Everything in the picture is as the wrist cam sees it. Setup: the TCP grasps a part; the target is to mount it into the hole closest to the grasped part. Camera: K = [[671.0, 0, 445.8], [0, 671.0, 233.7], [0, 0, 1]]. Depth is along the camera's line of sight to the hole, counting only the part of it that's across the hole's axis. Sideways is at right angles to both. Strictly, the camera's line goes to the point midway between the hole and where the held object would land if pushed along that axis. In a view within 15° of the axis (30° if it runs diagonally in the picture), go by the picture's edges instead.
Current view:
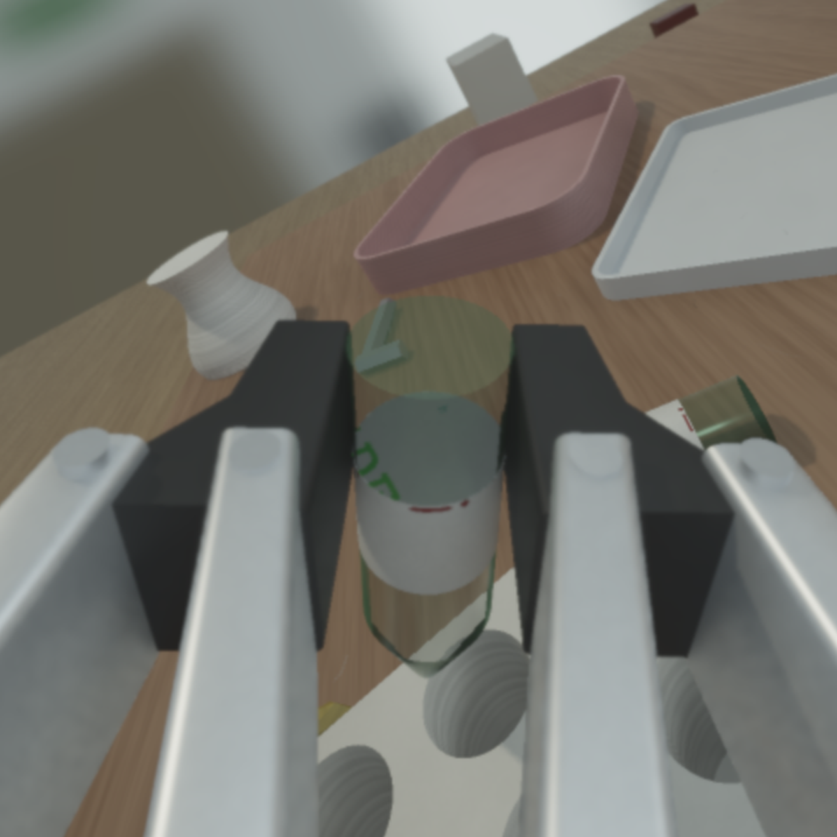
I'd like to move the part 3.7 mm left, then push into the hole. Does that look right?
No. That move goes the wrong way. Swing the part's back end 20 degrees left and 22 degrees to the far side, pivoting on its tip. Move the part 3.7 mm right. Then slide it straight in.

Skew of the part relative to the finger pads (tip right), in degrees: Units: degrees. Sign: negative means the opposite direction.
0
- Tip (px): (426, 662)
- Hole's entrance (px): (476, 689)
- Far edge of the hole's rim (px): (446, 651)
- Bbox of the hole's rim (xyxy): [422, 630, 532, 758]
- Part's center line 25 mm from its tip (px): (427, 564)
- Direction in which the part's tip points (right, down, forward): [-0.02, 0.88, 0.47]
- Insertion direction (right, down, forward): [0.46, 0.82, 0.34]
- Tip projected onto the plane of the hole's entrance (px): (459, 704)
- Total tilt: 29 degrees
